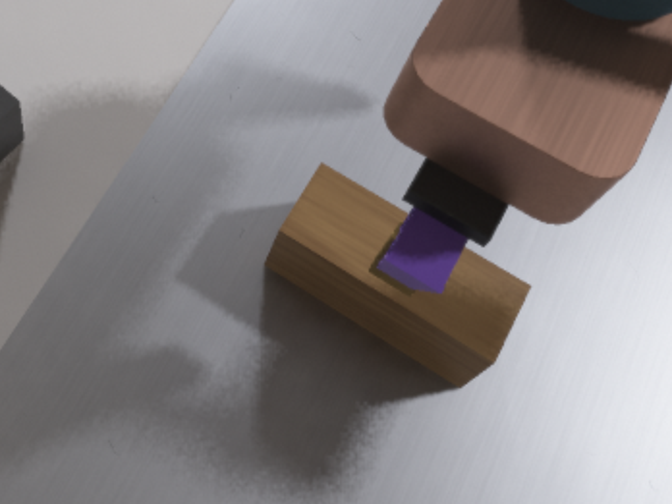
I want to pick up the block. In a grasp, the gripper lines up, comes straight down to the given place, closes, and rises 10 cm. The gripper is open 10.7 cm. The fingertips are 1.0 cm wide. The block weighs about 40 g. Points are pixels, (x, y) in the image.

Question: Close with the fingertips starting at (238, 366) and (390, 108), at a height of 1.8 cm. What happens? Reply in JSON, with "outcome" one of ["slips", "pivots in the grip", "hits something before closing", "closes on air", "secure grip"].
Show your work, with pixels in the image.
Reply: Way in: clear.
The fingers overlap it by 1.5 cm from their tips.
Width at the pads: 2.7 cm
Once gripped, the pads press on it head-on.
Weight: about 40 g
Center of mass: (390, 274), 2.6 cm horizontally from the middle of where it's gripped
The pads can hold that.
Answer: {"outcome": "secure grip"}
